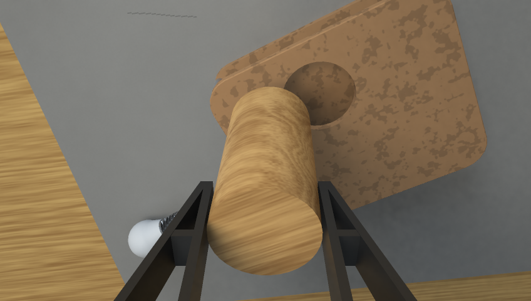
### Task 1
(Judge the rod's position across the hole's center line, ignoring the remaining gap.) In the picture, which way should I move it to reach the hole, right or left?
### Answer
right

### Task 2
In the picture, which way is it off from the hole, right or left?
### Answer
left

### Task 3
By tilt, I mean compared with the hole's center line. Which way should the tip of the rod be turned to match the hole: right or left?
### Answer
Left
